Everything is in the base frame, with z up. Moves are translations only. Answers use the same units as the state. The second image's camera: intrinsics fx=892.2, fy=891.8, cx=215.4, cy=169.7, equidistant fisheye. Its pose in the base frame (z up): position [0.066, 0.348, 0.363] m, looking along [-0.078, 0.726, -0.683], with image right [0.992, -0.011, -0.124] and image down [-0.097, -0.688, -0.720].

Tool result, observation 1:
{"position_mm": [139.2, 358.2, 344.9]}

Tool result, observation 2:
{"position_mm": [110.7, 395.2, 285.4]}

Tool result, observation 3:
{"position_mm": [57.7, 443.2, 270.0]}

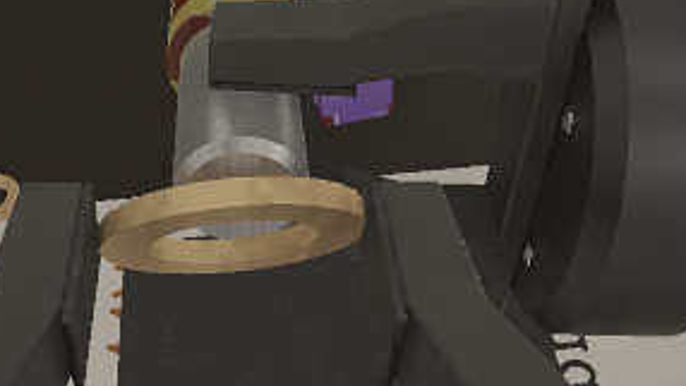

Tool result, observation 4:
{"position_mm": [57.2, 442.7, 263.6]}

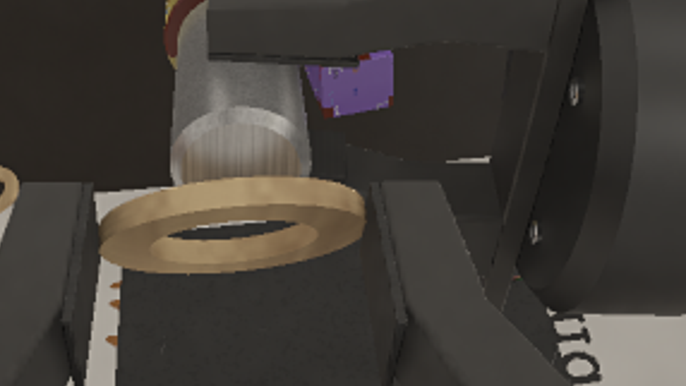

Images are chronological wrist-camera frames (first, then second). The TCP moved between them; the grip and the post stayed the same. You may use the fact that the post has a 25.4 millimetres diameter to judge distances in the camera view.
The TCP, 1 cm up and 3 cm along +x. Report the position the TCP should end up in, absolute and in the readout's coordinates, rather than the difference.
[87.2, 442.7, 273.6]

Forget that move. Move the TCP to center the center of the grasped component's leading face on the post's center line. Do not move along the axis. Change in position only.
[1.3, -0.4, -5.0]

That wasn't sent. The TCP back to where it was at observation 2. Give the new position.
[110.7, 395.2, 285.4]
